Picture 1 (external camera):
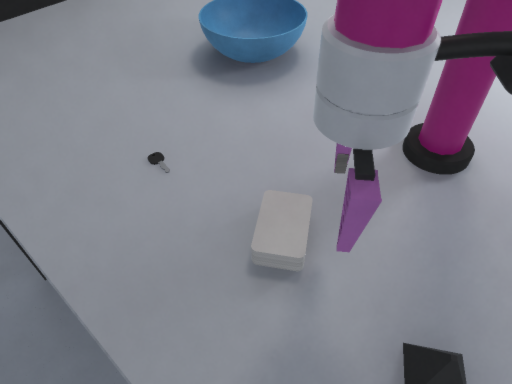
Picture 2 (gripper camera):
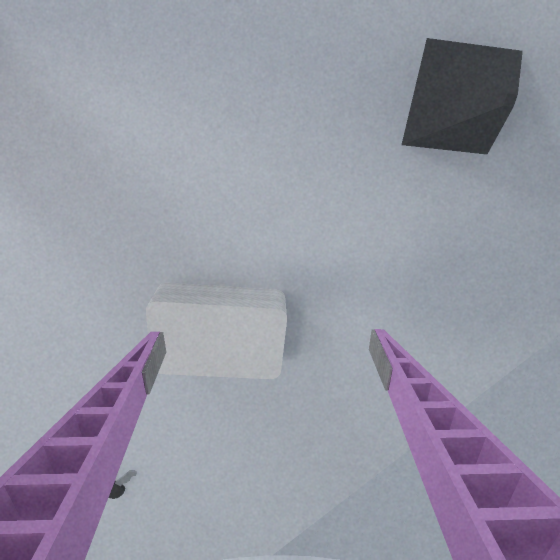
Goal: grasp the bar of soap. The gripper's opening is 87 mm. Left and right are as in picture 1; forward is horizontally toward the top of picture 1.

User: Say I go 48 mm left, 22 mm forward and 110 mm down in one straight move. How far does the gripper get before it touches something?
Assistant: About 79 mm
